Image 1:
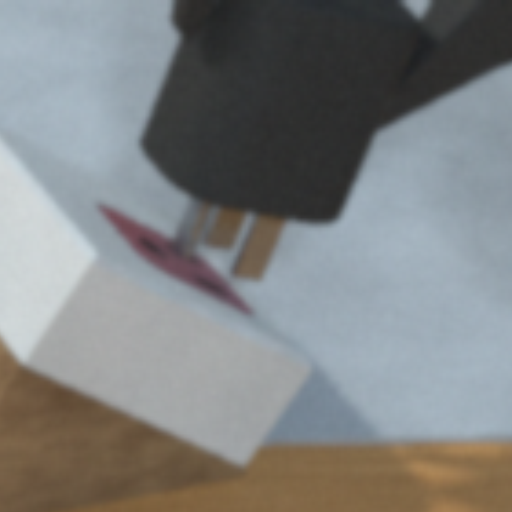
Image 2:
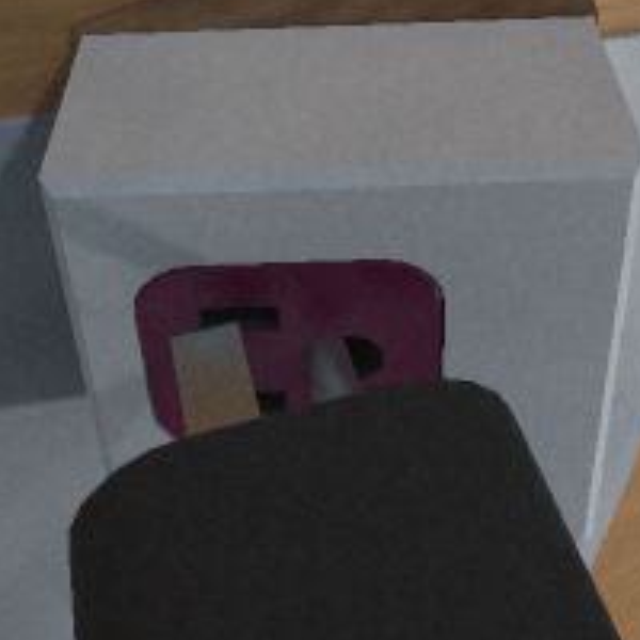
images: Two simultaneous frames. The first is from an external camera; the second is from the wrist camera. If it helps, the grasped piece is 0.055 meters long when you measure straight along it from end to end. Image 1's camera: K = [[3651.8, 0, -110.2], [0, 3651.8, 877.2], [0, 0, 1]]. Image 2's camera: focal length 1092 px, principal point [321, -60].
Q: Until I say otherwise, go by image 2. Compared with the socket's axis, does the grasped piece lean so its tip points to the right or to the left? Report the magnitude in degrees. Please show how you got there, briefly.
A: Tip at [262, 364]
20 mm back along its center line: [314, 563]
If it were straight, that would be at [253, 571]
The difference has a component of 61.4 px to the right
At about 12.33 px/mm, that's 61.4 / 12.33 = 5.0 mm
Its rear end leans asin(5.0 / 20) = 14° that way, so its tip points to the left
Answer: left, 14°
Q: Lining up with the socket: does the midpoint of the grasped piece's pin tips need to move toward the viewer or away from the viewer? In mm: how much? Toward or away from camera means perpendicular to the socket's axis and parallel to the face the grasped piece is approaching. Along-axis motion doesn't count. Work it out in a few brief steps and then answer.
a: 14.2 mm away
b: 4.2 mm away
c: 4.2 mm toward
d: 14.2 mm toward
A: Image 2: tip at [262, 364], socket at [293, 361]
Image 1: tip at [207, 259], socket at [176, 259]
Let g be the gap along the axis, d the offset away from image 2's camera, and s the offset to the right in image 2
s ≈ -3.0 mm
In image 2 it looks 0.3 mm out along the axis: 0.78 g + 0.62 d + 0.01 s = 0.3
In image 1 it looks 3.3 mm out along the axis: 0.98 g + 0.16 d - 0.1 s = 3.3
Solving: g = 3.7 mm, d = -4.2 mm
Answer: b
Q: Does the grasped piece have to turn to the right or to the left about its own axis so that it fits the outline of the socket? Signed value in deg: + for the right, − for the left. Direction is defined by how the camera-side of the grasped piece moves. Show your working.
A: Across its tip, its midline runs from [178, 385] to [344, 343]
Matched to the socket, that would run from [178, 384] to [344, 343]
So it's rolled about 0°
Answer: 0
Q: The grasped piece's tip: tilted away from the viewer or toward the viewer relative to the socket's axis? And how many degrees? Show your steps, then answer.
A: If it were straight, the grasped piece would be seen about 52° from end-on
It's seen about 52° from end-on
Its rear end leans 52 - 52 = 0°
Answer: 0°
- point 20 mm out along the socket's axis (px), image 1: [236, 170]
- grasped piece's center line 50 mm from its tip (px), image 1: [309, 10]
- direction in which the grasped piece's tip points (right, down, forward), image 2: [-0.26, -0.49, 0.83]
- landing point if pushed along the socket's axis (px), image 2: [264, 332]
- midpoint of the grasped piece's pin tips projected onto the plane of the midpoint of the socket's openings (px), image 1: [196, 275]
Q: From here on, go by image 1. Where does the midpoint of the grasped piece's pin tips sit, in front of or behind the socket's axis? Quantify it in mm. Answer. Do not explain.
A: in front, 2.0 mm
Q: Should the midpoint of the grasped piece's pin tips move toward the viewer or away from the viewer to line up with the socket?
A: away
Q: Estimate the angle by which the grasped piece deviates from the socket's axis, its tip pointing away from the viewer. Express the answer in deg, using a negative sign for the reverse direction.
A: 8
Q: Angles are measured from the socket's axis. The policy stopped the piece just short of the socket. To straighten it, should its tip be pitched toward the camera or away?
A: Its tip should be pitched toward the camera.
